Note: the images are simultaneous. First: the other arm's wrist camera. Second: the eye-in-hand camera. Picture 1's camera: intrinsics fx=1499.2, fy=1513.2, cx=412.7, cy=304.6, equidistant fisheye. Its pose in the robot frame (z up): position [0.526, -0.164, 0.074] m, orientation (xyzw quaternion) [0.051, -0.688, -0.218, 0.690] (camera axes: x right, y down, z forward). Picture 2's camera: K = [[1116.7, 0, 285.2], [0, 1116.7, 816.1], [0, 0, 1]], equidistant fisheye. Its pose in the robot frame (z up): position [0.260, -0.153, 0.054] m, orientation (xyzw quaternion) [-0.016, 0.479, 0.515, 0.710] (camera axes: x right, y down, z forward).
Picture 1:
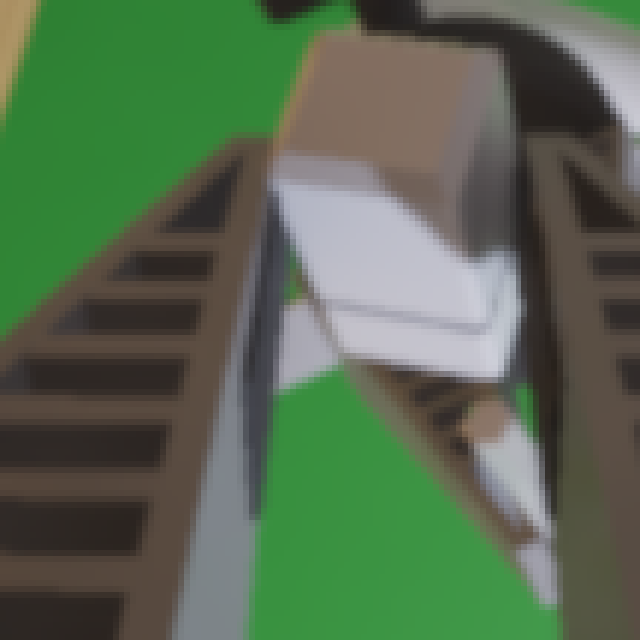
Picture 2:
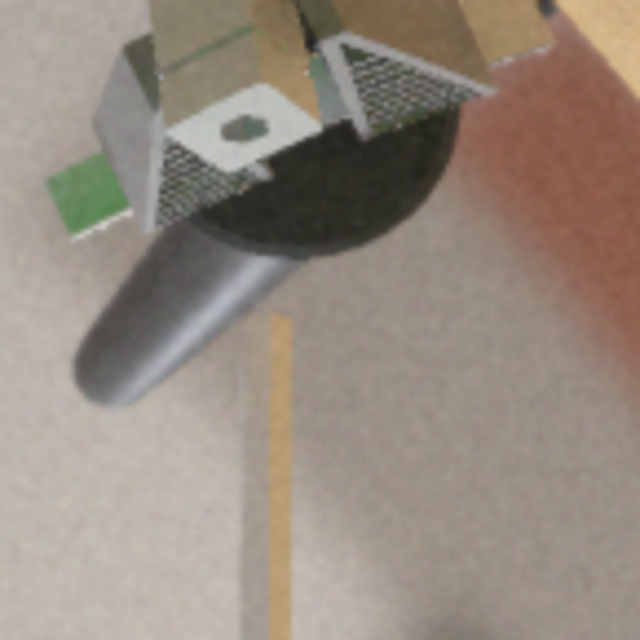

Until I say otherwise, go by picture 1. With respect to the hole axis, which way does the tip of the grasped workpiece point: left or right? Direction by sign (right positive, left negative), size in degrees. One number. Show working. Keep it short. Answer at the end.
Tip at (487, 421)
20 mm back along its center line: (529, 479)
If it were straight, that would be at (508, 493)
The difference has a component of 24.9 px right
At about 8.75 px/mm, that's 24.9 / 8.75 = 2.8 mm
Its rear end leans asin(2.8 / 20) = 8° that way, so its tip points left
So: -8
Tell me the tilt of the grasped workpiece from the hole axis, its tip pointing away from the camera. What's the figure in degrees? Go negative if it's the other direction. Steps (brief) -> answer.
Tip at (487, 421)
20 mm back along its center line: (529, 479)
If it were straight, that would be at (508, 493)
The difference has a component of 6.9 px away from the camera
At about 8.12 px/mm, that's 6.9 / 8.12 = 0.8 mm
Its rear end leans asin(0.8 / 20) = 2° that way, so its tip points towards the camera
So: -2
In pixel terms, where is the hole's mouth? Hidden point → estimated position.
(437, 294)
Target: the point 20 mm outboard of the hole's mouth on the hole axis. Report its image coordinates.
(467, 393)
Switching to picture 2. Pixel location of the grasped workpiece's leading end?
(266, 320)
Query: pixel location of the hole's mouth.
(244, 129)
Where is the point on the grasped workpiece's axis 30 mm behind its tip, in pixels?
(264, 573)
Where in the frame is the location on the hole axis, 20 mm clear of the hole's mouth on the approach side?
(267, 266)
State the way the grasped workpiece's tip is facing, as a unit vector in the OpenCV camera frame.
[0.00, -1.00, 0.03]
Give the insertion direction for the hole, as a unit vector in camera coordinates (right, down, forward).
[-0.14, -0.99, 0.00]
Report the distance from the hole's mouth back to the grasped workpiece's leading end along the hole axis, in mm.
26.7 mm
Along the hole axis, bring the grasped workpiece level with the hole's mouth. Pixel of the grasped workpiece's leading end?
(235, 132)
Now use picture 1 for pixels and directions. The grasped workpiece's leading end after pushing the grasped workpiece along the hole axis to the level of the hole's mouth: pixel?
(451, 294)
